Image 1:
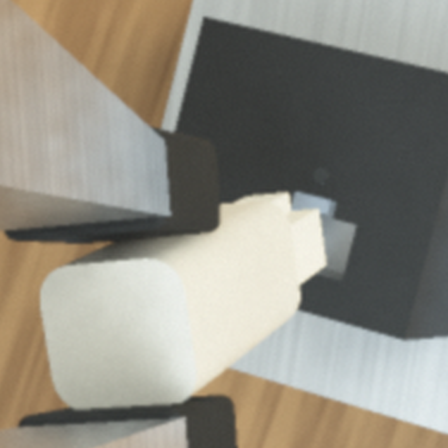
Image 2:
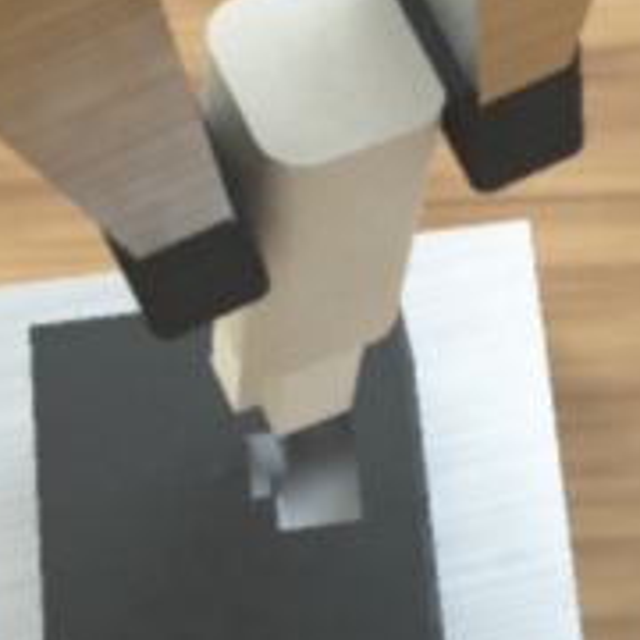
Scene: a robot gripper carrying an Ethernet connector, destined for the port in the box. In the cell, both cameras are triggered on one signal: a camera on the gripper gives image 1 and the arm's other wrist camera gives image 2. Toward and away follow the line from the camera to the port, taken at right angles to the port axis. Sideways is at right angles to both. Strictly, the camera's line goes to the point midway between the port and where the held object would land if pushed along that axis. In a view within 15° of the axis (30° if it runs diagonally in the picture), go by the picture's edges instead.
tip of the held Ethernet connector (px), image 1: [274, 240]
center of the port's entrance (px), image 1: [304, 241]
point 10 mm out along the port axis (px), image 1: [278, 238]
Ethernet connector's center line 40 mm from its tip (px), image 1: [154, 314]
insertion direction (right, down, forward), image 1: [0.31, 0.01, 0.95]
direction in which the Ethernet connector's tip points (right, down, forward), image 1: [0.25, -0.19, 0.95]
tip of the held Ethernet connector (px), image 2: [285, 365]
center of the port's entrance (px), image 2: [314, 458]
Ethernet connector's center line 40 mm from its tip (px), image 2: [317, 129]
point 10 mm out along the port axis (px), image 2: [302, 428]
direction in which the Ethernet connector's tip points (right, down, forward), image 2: [-0.18, 0.48, 0.86]
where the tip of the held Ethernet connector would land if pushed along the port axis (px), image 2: [311, 426]
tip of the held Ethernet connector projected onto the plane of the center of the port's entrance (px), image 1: [326, 246]
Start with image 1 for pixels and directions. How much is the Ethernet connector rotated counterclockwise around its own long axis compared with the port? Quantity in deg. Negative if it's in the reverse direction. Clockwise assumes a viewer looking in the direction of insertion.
19.2
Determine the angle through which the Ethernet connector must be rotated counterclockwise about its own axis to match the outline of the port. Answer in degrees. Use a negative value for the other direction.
-19.2
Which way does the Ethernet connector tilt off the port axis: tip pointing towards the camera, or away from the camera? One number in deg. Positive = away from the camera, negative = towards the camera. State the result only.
4.6
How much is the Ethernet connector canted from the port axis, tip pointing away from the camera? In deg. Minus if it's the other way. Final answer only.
4.6
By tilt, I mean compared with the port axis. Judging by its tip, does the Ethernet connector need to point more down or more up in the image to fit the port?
down
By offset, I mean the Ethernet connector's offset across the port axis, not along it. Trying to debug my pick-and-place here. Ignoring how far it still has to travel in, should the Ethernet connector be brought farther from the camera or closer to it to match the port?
Farther
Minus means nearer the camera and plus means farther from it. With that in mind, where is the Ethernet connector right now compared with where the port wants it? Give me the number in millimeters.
-3 mm
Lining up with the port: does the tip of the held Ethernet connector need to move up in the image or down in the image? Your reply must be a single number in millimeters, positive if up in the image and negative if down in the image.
0
